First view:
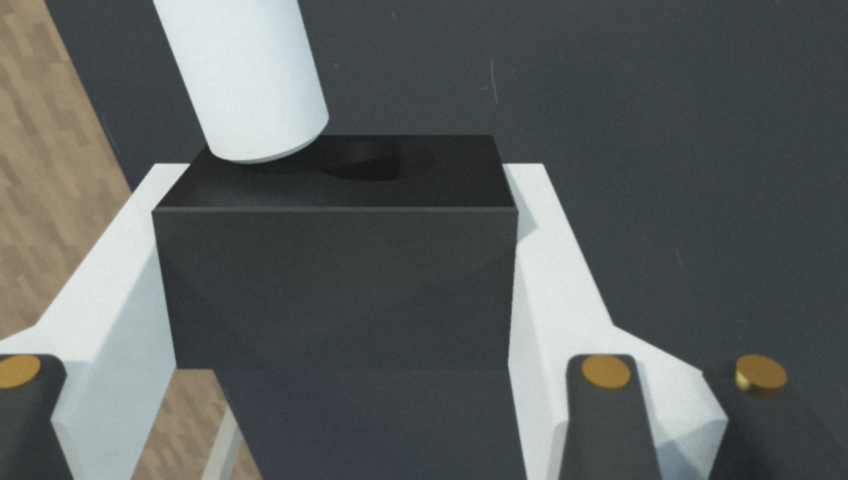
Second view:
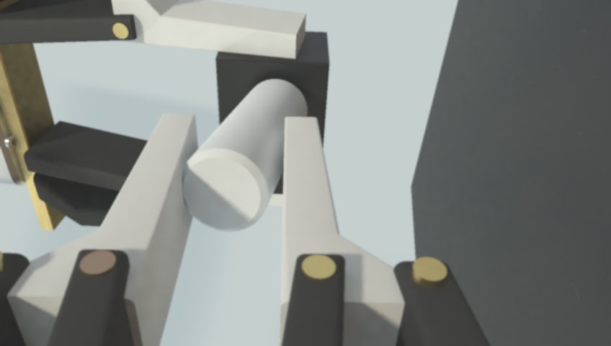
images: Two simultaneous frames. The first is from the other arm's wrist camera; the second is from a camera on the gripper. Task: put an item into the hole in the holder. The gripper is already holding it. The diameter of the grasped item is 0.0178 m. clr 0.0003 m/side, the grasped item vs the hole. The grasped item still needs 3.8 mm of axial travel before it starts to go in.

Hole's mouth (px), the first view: (375, 159)
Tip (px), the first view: (272, 137)
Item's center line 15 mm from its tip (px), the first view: (239, 39)
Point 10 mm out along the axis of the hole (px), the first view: (373, 94)
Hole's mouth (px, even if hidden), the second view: (280, 146)
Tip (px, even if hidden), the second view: (277, 108)
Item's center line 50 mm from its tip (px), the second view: (230, 180)
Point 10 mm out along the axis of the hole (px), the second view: (279, 164)
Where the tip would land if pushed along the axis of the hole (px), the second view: (278, 102)
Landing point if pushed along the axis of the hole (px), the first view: (274, 162)
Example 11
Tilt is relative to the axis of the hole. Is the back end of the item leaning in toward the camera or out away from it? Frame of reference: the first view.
toward
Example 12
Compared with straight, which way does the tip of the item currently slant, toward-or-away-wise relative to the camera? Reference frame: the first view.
Away from the camera
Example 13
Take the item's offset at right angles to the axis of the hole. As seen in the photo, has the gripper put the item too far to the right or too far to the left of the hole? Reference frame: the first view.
It has put it too far to the left.
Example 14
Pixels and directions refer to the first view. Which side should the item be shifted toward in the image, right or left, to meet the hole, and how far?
Right, 15 mm
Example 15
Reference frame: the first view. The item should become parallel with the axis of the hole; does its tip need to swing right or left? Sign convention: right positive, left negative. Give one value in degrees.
-12
